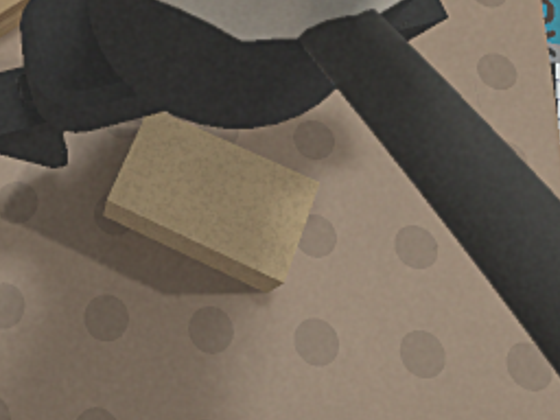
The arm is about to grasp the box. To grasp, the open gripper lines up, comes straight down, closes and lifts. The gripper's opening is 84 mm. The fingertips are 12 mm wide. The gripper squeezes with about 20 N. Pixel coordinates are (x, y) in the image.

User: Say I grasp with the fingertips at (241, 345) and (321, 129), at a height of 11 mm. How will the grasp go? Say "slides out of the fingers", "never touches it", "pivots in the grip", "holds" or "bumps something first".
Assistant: holds
